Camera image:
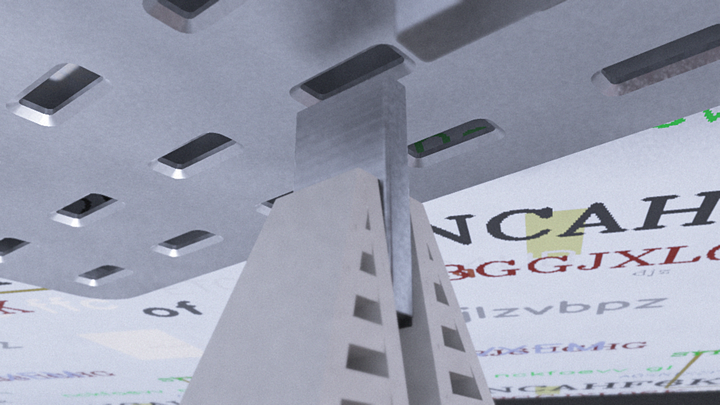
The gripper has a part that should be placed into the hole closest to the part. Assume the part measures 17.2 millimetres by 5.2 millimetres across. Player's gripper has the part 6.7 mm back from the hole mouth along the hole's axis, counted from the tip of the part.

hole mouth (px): (350,80)
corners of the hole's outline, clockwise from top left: (297,93), (383,48), (407,67), (322,107)
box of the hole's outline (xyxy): [297, 48, 407, 107]
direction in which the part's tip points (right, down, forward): [0.00, -0.91, 0.41]
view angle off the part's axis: 57 degrees
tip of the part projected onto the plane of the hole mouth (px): (349,62)
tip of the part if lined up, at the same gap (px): (350,117)

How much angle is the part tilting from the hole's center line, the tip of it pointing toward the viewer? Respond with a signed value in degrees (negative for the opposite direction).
0

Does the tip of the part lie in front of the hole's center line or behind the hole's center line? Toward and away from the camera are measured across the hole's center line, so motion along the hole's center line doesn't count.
in front

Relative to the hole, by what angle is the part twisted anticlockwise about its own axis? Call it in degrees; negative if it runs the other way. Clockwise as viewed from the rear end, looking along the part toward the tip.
-1

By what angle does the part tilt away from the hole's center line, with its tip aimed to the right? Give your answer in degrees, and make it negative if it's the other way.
0
